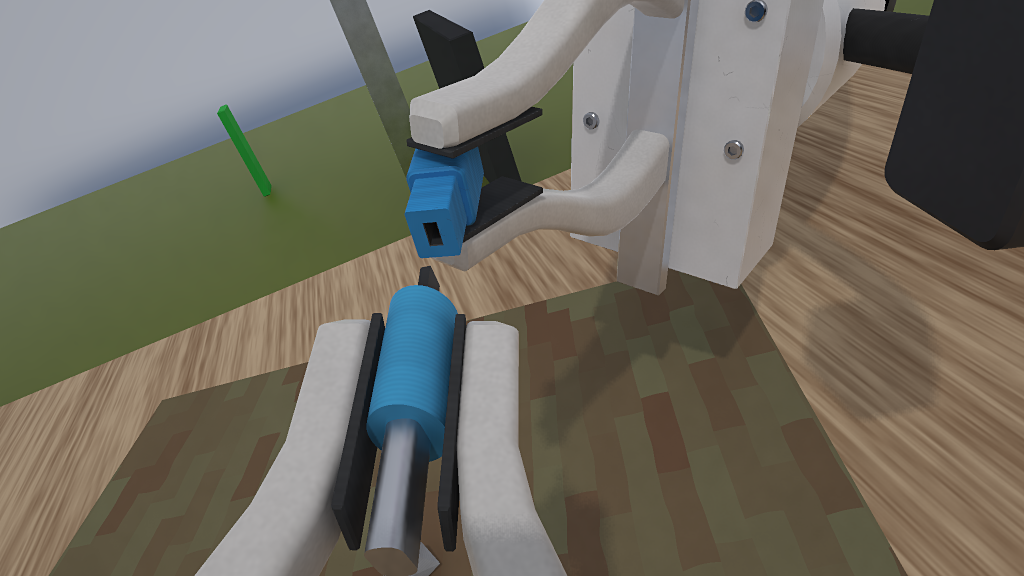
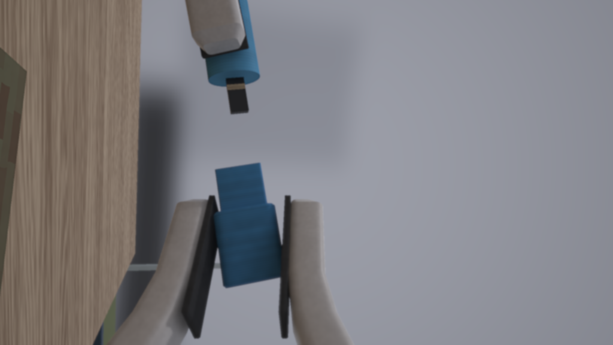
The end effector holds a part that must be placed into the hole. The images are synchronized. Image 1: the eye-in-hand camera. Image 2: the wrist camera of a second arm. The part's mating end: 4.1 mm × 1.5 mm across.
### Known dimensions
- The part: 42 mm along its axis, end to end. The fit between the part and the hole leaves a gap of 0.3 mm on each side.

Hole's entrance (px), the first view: (433, 234)
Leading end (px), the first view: (430, 276)
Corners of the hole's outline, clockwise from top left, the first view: (423, 223), (435, 222), (442, 244), (430, 245)
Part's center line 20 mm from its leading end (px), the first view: (415, 385)
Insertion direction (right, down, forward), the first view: [0.07, -0.68, 0.73]
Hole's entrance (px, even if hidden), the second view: (238, 169)
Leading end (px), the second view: (239, 112)
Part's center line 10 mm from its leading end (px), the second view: (233, 71)
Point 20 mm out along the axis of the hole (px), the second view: (226, 88)
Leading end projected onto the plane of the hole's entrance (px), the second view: (248, 165)
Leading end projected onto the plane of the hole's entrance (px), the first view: (442, 222)
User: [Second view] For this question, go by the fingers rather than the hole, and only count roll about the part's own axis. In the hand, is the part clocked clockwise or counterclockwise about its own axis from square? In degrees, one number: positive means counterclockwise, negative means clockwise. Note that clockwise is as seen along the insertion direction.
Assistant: 15
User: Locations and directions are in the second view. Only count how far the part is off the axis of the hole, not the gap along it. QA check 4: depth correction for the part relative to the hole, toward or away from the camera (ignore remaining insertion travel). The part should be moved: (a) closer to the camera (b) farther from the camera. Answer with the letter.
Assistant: b
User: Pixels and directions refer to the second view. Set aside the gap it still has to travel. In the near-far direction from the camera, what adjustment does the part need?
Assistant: Move it farther from the camera.
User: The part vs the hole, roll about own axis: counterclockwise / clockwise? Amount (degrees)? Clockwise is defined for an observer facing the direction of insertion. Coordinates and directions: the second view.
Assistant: Counterclockwise, 6°
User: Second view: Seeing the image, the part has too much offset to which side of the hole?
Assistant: The right
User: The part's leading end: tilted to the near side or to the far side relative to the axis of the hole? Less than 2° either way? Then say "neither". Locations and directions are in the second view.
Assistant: Far side
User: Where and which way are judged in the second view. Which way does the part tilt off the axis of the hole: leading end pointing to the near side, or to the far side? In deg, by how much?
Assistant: Far side, 4°
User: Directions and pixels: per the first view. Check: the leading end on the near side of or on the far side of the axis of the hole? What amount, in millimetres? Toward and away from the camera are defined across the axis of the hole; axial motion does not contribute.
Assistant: Near side, 2.9 mm
